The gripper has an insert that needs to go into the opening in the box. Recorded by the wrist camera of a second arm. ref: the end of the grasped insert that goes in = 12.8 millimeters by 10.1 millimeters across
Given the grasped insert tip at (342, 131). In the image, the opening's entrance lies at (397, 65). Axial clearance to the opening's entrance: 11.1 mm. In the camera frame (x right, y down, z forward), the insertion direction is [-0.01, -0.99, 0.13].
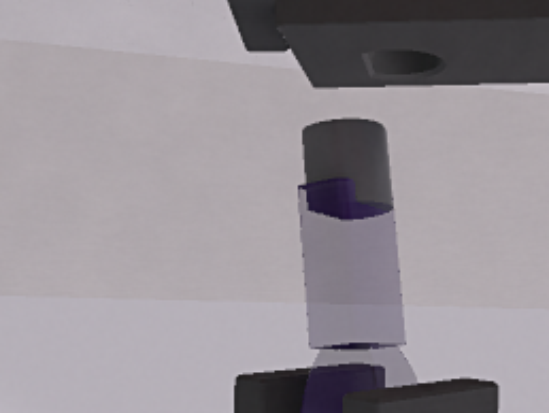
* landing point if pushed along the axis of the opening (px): (342, 56)

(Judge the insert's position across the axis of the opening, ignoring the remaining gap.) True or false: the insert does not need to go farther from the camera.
False

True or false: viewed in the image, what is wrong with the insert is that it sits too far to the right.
False

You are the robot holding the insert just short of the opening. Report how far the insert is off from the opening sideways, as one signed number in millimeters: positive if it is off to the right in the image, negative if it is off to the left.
-8.0 mm

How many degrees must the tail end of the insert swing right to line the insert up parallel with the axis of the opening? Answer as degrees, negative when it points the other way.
-5

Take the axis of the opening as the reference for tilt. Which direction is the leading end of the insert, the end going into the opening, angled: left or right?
left

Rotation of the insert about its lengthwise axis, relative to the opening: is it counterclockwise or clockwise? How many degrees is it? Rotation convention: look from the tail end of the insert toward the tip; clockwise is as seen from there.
20 degrees counterclockwise
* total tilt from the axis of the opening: 5 degrees
